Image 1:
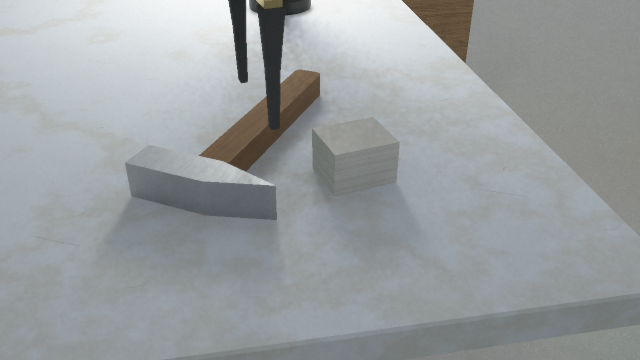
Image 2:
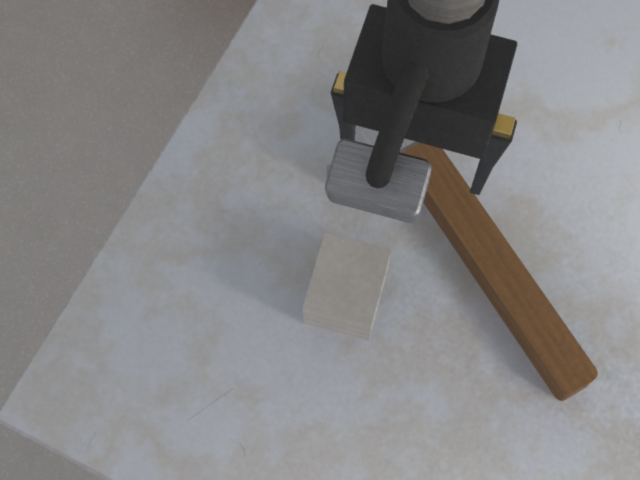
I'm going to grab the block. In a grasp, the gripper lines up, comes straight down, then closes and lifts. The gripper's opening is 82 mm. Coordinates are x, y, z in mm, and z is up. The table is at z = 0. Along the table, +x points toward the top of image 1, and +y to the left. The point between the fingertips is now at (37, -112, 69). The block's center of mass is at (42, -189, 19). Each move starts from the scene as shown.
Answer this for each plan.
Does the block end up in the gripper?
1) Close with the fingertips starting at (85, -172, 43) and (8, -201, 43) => No.
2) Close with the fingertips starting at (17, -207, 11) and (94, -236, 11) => No.
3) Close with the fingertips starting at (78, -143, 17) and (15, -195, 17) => Yes.
